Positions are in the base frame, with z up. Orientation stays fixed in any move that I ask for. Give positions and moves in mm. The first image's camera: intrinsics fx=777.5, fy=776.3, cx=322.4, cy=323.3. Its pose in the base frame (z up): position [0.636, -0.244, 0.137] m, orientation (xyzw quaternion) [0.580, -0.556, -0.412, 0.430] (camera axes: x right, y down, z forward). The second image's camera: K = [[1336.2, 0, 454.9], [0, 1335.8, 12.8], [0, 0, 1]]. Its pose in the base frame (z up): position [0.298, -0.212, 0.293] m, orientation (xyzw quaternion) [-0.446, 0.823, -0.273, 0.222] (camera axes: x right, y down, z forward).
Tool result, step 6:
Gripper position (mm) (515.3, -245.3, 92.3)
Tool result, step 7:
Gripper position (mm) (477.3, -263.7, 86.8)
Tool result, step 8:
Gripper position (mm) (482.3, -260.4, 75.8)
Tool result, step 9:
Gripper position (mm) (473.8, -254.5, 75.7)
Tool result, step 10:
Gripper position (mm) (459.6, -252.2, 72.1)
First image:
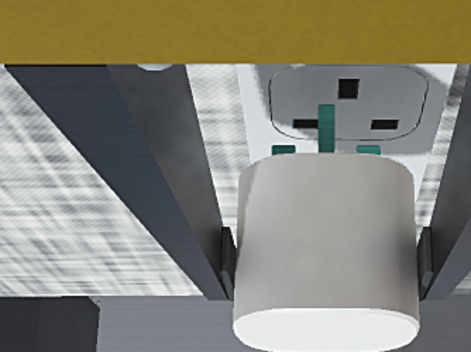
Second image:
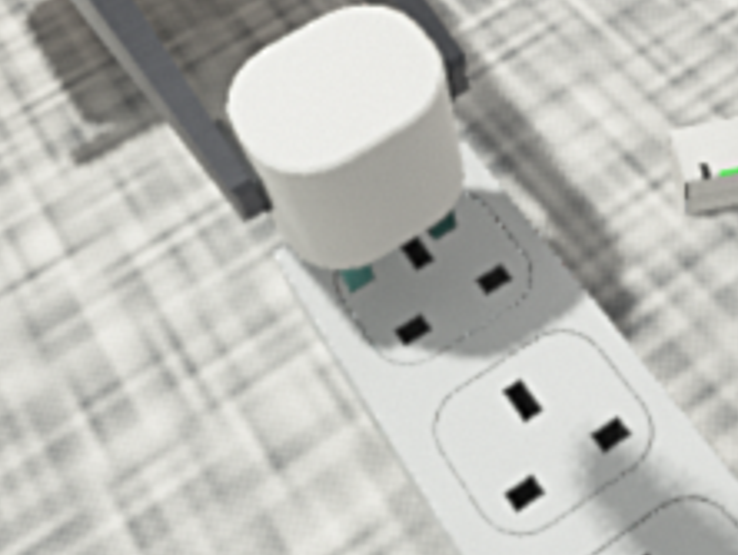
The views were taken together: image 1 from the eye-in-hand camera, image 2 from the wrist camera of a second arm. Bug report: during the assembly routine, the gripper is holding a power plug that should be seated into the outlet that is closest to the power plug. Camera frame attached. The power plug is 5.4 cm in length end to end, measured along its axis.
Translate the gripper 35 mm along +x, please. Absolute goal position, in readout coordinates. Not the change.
(494.6, -252.2, 72.1)
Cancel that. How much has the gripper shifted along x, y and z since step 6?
(-55.7, -6.9, -20.2)
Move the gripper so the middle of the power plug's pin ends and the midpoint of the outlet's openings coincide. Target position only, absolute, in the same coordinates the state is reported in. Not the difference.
(449.4, -258.3, 58.7)
